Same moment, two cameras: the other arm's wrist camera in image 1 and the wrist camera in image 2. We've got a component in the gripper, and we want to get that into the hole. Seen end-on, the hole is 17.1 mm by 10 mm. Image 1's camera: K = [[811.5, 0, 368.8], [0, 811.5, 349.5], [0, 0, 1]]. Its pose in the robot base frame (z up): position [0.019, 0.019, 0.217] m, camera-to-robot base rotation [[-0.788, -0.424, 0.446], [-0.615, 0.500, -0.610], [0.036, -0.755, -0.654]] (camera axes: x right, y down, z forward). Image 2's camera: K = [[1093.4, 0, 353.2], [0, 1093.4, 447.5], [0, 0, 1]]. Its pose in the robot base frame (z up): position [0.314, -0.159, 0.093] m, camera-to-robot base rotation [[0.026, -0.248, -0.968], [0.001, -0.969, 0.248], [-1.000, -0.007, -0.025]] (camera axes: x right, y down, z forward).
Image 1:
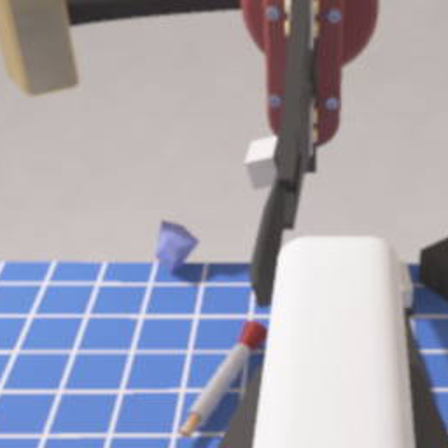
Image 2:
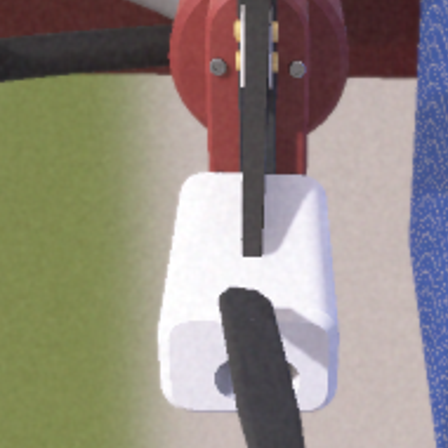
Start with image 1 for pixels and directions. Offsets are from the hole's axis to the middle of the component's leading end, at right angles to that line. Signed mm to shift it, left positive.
-21 mm
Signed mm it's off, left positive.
21 mm
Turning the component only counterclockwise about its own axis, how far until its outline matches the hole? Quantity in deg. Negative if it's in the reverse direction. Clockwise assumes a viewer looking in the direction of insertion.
12.6
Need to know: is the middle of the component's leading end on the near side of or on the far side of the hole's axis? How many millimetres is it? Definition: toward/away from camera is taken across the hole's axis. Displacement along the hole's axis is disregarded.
0 mm
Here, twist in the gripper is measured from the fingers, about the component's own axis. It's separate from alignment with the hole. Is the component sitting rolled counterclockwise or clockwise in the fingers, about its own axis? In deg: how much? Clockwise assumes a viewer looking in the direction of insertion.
15.1° clockwise
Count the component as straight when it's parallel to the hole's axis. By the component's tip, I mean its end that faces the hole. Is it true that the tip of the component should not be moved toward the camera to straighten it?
Yes
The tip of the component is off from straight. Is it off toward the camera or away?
toward
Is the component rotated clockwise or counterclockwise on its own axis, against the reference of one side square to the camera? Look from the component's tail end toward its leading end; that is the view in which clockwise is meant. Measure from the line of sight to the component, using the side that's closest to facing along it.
Clockwise
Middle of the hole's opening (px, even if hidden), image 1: [353, 309]
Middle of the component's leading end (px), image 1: [258, 295]
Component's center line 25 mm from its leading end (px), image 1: [268, 248]
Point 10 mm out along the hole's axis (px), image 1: [353, 283]
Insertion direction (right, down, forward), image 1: [0.02, 0.62, -0.78]
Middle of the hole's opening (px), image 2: [257, 379]
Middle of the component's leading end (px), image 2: [243, 292]
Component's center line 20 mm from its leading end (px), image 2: [254, 347]
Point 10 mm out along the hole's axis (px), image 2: [256, 408]
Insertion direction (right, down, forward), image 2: [-0.06, -0.60, 0.80]
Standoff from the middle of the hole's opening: 2 mm
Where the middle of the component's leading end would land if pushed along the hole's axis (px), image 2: [243, 288]
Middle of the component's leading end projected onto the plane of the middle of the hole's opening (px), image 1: [257, 299]
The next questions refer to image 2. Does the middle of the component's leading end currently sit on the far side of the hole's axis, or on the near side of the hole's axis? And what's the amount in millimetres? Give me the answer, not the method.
21 mm to the near side
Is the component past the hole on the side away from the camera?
No
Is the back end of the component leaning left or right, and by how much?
Right, 7.1°
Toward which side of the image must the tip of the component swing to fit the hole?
Right
